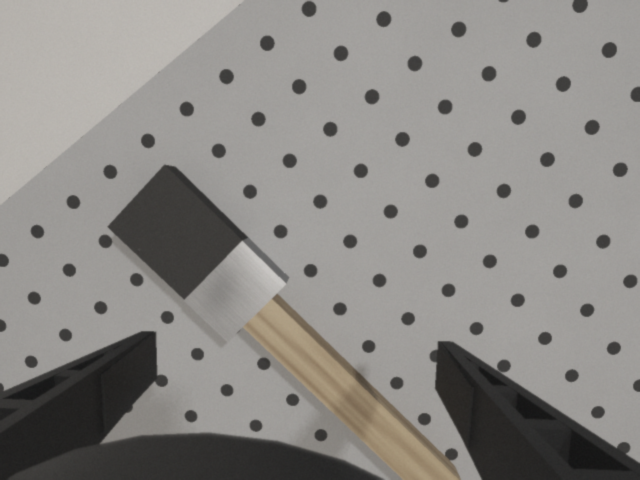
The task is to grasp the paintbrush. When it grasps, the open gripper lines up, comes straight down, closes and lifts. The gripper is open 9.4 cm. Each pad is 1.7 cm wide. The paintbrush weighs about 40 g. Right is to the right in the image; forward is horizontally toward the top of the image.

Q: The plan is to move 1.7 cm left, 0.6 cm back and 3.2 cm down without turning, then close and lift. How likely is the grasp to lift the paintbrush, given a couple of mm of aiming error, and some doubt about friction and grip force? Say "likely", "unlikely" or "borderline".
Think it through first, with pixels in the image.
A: Open fingertips: [152, 335] and [374, 342]
Their height above the table: 1.7 cm
Way in: clear.
Between the pads: nothing. They close 0.4 cm short of it.
Answer: unlikely

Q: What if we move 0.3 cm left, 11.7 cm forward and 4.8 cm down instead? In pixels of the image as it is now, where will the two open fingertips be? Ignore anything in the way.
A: [186, 44] and [408, 48]
